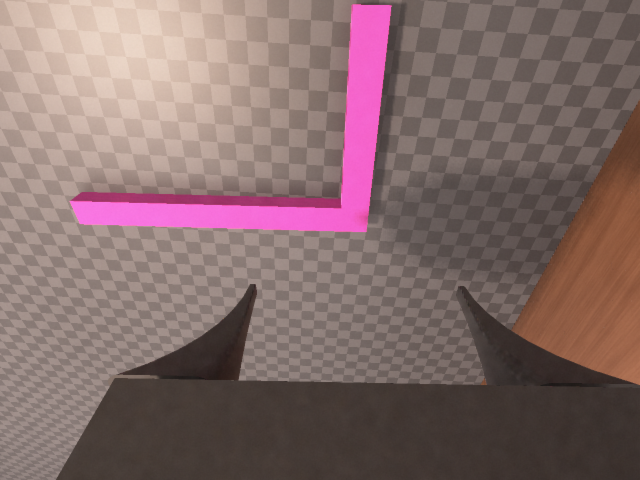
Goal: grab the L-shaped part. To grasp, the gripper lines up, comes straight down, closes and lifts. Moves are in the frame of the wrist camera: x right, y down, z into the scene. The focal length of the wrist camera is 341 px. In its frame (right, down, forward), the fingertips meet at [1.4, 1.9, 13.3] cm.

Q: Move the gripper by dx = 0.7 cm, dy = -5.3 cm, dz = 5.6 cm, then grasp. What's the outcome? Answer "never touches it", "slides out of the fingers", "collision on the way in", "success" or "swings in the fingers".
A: success

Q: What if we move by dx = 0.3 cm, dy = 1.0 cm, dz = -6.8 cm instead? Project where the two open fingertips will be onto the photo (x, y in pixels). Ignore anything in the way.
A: [204, 389] and [620, 397]

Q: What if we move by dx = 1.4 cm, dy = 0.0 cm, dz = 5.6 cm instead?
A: [300, 274] and [441, 275]

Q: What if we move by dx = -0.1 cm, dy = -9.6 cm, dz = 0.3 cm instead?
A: [255, 49] and [451, 46]

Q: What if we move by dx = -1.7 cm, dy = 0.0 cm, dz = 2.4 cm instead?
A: [228, 280] and [397, 282]
